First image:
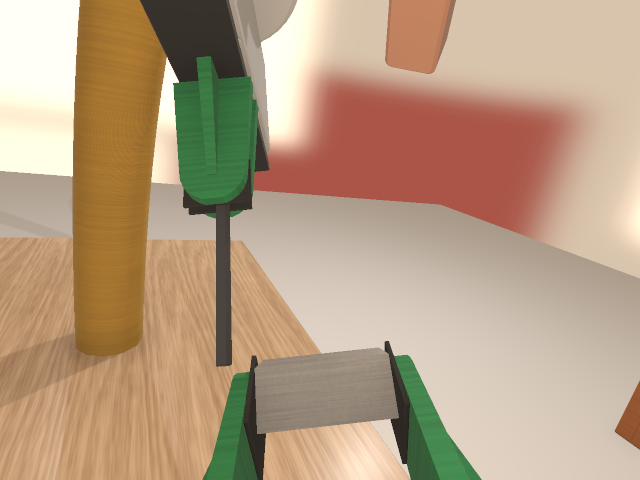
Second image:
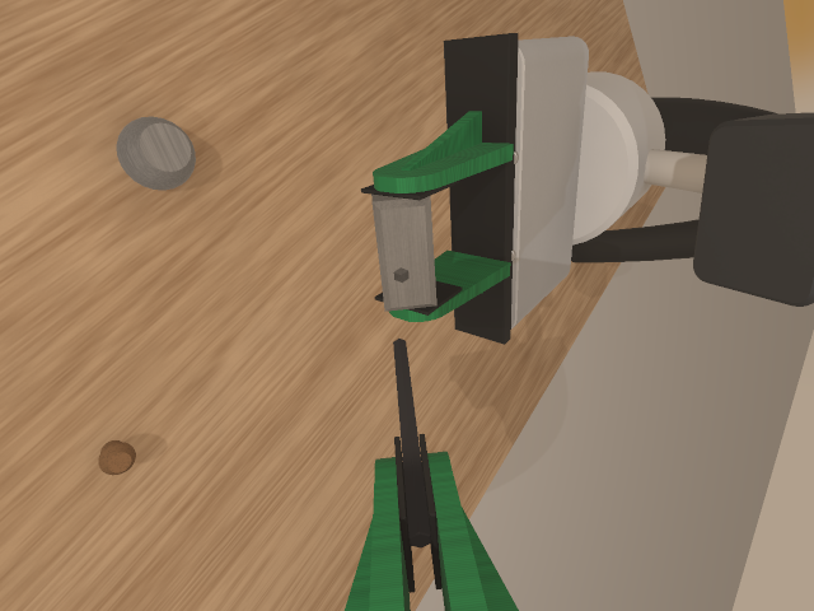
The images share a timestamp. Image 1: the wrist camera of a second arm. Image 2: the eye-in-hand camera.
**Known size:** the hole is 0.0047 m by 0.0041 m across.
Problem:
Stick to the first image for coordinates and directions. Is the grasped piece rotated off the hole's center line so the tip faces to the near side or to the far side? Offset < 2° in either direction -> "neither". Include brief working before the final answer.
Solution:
Tip at (224, 366)
30 mm back along its center line: (223, 261)
If it were straight, that would be at (222, 260)
The difference has a component of 0.3 px to the far side
At about 1.1 px/mm, that's 0.3 / 1.1 = 0.3 mm
Its back end leans asin(0.3 / 30) = 1° that way, so its tip points to the near side
Answer: neither

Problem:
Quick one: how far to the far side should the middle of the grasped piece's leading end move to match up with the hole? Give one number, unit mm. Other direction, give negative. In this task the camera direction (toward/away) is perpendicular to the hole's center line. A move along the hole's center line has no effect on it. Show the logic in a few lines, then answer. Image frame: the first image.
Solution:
The first image: tip at (224, 366), hole at (304, 357)
The second image: tip at (399, 343), hole at (401, 275)
Let g be the gap along the axis, d the offset away from the first image's camera, and s the offset to the right in the first image
s ≈ -21.5 mm
In the first image it looks 0.0 mm out along the axis: 1.0 g - 0.06 d - 0.01 s = 0.0
In the second image it looks -3.9 mm across the axis (right is positive): -1.0 d - 0.08 s = -3.9
Solving: g = 0.1 mm, d = 5.6 mm
Answer: -5.6

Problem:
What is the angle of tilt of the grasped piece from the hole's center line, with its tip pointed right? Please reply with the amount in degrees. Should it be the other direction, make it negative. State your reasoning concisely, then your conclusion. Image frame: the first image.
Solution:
Tip at (224, 366)
30 mm back along its center line: (223, 261)
If it were straight, that would be at (222, 260)
The difference has a component of 0.2 px right
At about 3.43 px/mm, that's 0.2 / 3.43 = 0.1 mm
Its back end leans asin(0.1 / 30) = 0° that way
Answer: 0

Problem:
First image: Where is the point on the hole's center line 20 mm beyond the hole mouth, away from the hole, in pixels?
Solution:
(298, 284)

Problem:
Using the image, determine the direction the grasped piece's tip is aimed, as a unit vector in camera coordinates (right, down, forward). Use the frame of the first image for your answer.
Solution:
[0.10, 0.93, -0.36]

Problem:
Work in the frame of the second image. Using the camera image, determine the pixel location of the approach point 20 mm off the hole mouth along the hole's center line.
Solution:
(407, 309)

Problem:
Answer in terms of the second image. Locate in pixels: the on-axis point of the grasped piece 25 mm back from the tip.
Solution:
(405, 396)

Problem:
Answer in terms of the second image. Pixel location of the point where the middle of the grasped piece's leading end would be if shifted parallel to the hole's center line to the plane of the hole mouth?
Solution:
(399, 343)

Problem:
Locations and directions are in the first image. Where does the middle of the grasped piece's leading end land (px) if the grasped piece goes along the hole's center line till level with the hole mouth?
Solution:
(224, 366)
